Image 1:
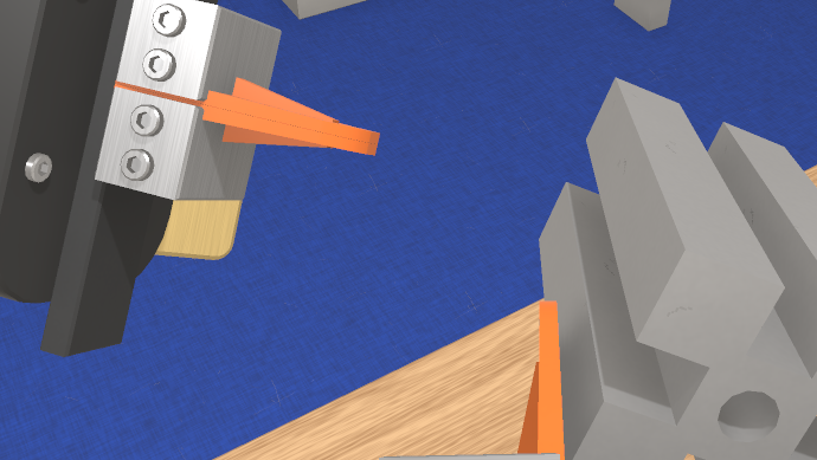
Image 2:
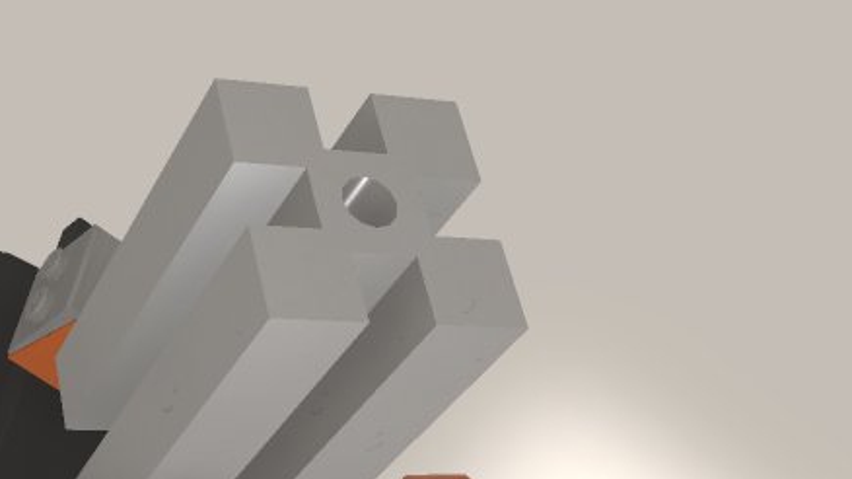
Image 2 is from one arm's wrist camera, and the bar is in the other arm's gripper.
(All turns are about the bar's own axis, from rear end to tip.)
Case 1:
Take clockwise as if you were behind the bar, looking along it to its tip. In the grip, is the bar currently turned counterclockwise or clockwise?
clockwise

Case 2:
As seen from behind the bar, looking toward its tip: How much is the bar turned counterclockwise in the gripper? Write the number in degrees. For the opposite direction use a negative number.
-24.2

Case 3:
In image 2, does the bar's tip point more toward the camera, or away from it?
toward

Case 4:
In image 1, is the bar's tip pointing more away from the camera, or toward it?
away
